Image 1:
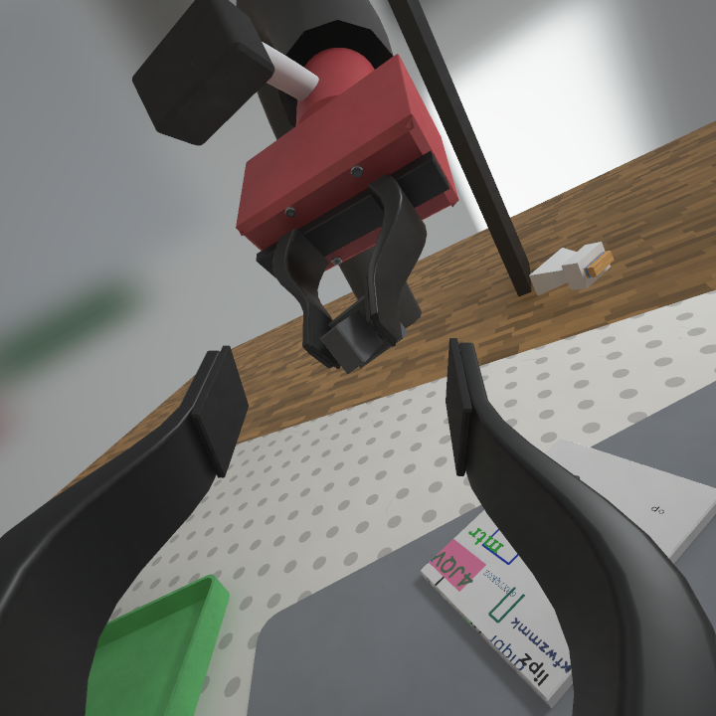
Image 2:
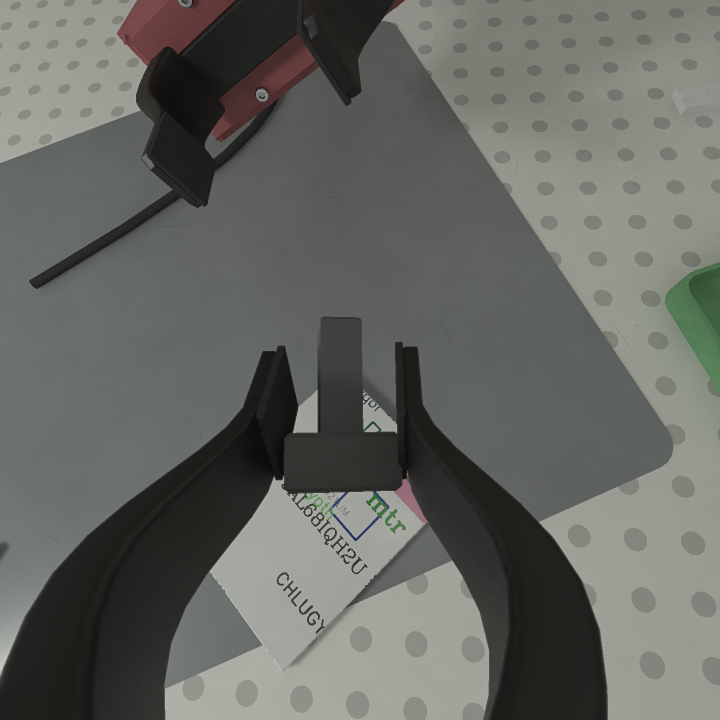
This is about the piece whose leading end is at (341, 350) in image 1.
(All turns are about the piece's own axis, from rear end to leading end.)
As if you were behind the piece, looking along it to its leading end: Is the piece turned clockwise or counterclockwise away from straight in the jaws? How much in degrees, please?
clockwise, 13°
